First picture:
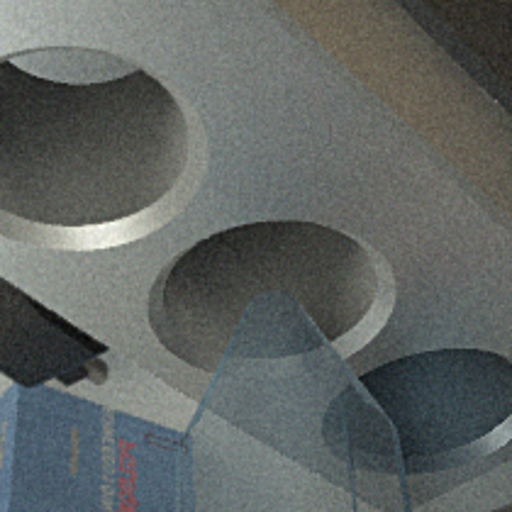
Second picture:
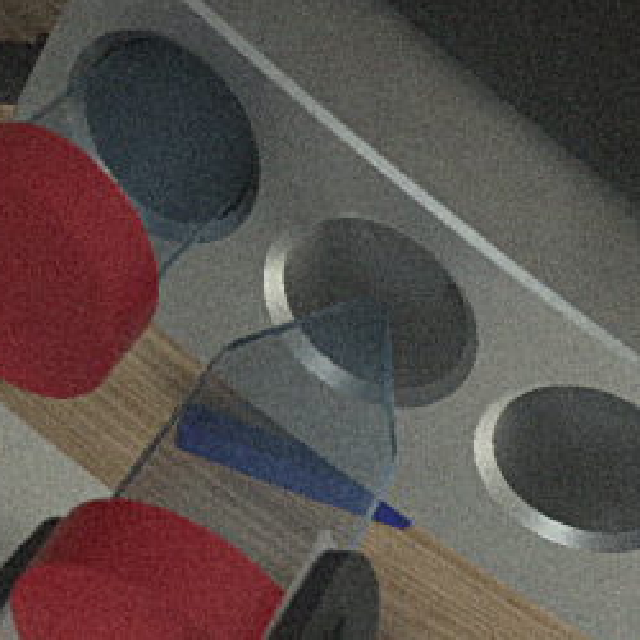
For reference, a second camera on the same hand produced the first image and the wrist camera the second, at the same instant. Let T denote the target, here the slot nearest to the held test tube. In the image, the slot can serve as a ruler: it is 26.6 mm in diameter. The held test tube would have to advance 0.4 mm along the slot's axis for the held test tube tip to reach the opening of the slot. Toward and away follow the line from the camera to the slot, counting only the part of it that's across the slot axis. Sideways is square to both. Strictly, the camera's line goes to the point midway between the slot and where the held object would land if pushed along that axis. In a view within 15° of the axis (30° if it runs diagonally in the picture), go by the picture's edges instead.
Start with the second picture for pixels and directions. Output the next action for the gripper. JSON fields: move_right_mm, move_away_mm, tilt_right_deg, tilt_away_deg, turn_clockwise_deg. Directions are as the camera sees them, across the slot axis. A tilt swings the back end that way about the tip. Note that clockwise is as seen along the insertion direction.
{"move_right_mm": -0.2, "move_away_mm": -0.2, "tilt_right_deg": 0, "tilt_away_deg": 0, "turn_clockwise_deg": 0}
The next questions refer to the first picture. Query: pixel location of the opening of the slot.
(272, 305)
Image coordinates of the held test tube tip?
(272, 307)
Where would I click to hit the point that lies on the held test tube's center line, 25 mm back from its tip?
(289, 476)
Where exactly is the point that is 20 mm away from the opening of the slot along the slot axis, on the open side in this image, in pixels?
(285, 437)
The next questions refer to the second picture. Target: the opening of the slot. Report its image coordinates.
(367, 314)
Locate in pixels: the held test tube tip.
(367, 317)
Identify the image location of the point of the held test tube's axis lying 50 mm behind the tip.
(200, 583)
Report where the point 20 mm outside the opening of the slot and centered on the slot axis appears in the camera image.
(308, 406)
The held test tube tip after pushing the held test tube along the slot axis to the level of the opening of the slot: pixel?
(368, 315)
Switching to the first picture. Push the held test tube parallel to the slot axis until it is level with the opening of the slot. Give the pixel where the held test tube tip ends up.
(272, 304)
